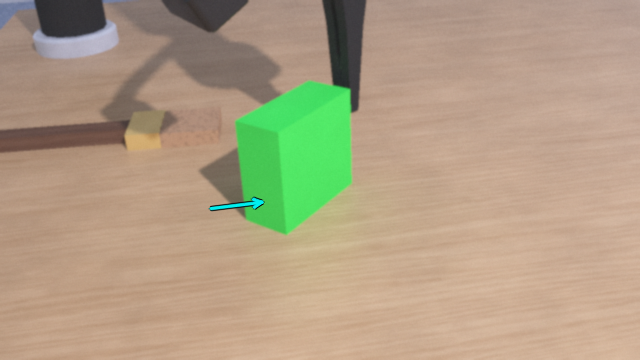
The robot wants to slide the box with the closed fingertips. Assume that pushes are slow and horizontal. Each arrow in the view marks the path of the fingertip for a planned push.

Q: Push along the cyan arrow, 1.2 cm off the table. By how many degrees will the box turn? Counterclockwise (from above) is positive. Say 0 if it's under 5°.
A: 9
